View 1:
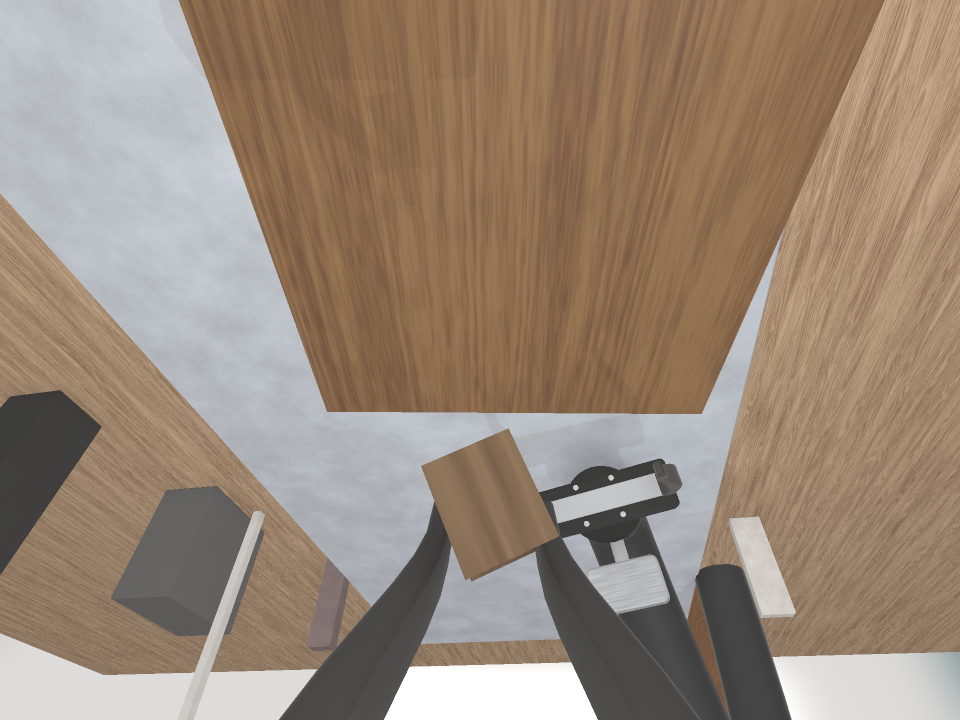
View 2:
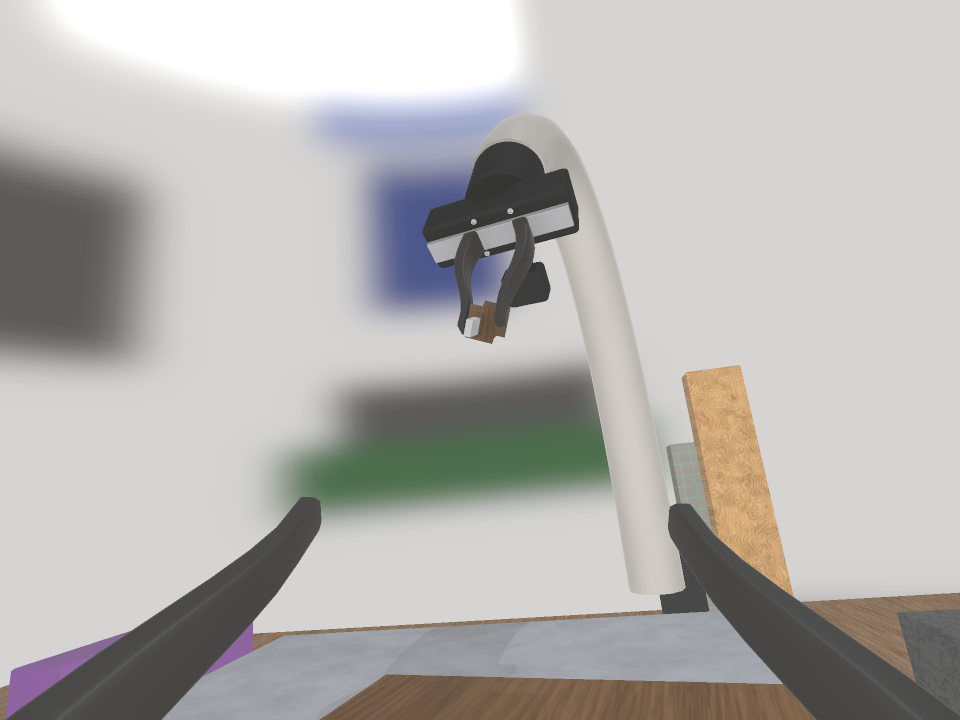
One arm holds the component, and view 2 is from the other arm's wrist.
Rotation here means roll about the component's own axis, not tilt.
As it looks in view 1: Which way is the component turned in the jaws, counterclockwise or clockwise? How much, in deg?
Counterclockwise, 25°

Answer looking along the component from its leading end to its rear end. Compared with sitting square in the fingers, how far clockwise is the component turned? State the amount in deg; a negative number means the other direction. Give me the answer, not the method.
25

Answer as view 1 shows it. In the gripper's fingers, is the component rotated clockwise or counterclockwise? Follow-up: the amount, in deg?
Counterclockwise, 25°

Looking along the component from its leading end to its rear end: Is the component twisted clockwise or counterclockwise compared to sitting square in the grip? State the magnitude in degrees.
Clockwise, 25°
